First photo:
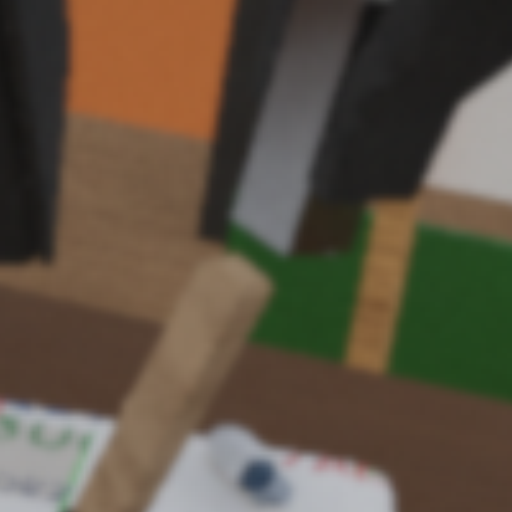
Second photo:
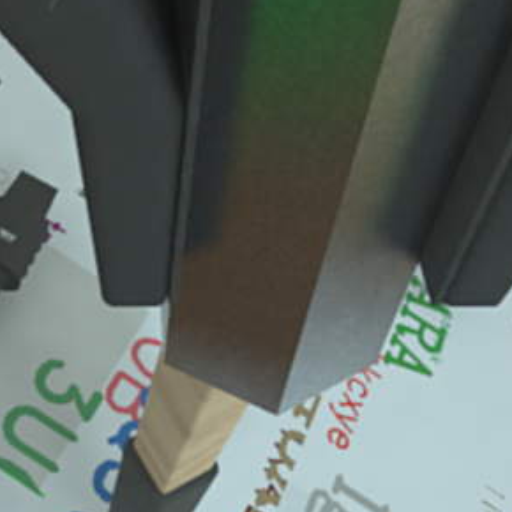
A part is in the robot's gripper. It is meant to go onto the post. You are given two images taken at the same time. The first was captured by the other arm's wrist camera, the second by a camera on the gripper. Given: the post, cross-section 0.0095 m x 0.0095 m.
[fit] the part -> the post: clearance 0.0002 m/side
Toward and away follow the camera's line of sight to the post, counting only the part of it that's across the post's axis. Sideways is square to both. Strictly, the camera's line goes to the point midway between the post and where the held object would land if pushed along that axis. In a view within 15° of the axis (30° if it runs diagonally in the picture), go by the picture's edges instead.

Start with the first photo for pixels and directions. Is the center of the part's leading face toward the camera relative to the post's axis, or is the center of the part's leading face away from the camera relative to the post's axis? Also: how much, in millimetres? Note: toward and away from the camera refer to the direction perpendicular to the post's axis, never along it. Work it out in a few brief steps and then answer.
The first photo: leading end at (295, 218), post at (240, 269)
The second photo: leading end at (262, 316), post at (233, 313)
Let g be the gap along the axis, d the offset away from the first photo's camera, and s the offset to the right in the first photo
s ≈ 3.7 mm
In the first photo it looks 10.9 mm out along the axis: 0.9 g + 0.44 d = 10.9
In the second photo it looks 2.5 mm across the axis (right is positive): 0.98 d - 0.21 s = 2.5
Solving: g = 10.5 mm, d = 3.3 mm
So: 3.3 mm away

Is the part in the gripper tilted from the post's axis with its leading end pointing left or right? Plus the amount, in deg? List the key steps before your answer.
Leading end at (295, 218)
10 mm back along its center line: (312, 165)
If it were straight, that would be at (324, 166)
The difference has a component of 10.6 px left
At about 6.6 px/mm, that's 10.6 / 6.6 = 1.6 mm
Its tail end leans asin(1.6 / 10) = 9° that way, so its leading end points right
So: 9 degrees right

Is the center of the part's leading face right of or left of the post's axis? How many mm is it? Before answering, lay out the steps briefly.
Leading end at (295, 218), post at (240, 269)
Gap along the axis ≈ 10.5 mm
Pushed straight on, it lands at (266, 272)
Its miss has a component of 23.7 px right
Scale that way ≈ 6.34 px/mm
Offset = 23.7 / 6.34 = 3.7 mm
So: 3.7 mm right

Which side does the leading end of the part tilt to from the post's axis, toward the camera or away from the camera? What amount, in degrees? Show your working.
If it were straight, the part would be seen about 67° from end-on
It's seen about 57° from end-on
Its tail end leans 67 - 57 = 10° toward the camera, so its leading end points away from the camera
So: 10 degrees away

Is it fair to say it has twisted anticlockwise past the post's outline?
No

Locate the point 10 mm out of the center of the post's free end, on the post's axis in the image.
(268, 217)

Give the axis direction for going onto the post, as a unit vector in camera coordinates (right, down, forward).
[-0.42, 0.79, 0.45]

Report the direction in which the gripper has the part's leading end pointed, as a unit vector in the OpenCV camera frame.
[-0.22, 0.79, 0.58]

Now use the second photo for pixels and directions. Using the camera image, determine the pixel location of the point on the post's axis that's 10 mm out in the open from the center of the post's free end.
(252, 270)

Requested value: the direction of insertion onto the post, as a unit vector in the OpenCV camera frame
[-0.04, 0.42, 0.91]

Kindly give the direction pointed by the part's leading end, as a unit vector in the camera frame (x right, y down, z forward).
[0.00, 0.62, 0.79]

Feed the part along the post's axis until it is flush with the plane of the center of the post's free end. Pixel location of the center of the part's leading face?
(241, 358)

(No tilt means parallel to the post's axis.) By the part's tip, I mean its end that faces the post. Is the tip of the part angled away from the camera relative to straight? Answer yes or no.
no

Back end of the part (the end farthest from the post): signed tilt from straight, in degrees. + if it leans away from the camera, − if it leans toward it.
11°
